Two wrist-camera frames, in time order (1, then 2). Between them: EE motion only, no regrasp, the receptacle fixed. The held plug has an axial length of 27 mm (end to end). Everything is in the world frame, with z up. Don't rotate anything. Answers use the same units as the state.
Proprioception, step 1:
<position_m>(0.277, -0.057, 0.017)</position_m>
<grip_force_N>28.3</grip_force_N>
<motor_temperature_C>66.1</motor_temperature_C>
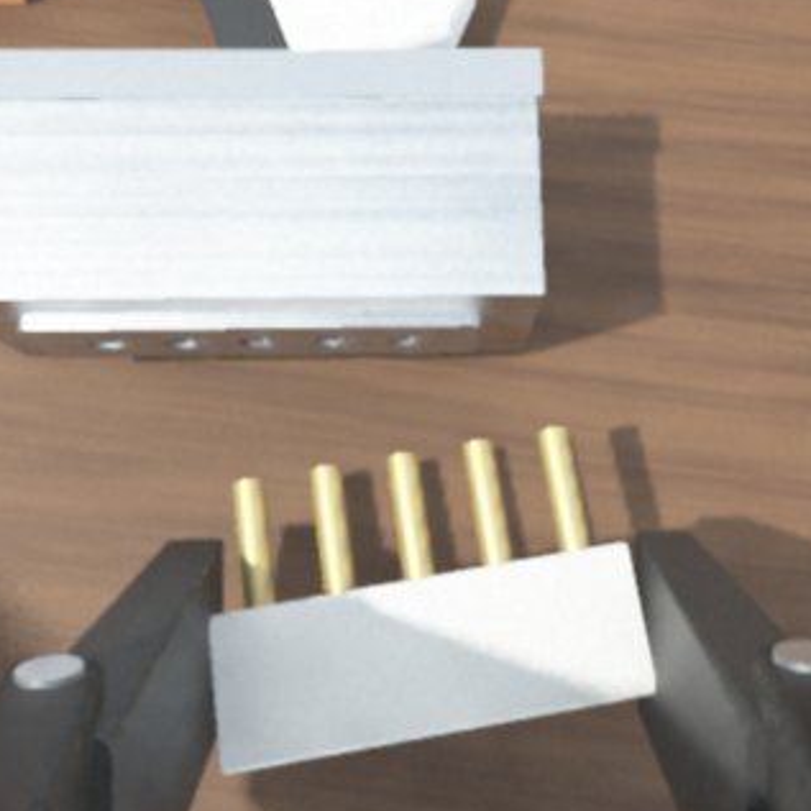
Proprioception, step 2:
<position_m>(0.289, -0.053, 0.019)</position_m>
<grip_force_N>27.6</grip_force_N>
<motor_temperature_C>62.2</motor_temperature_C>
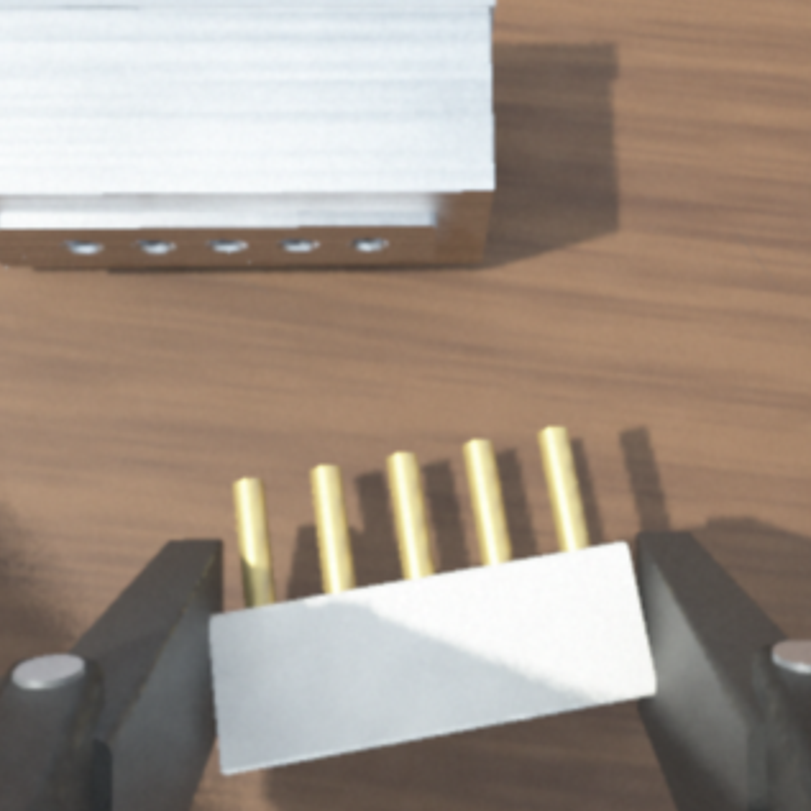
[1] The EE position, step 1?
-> (0.277, -0.057, 0.017)
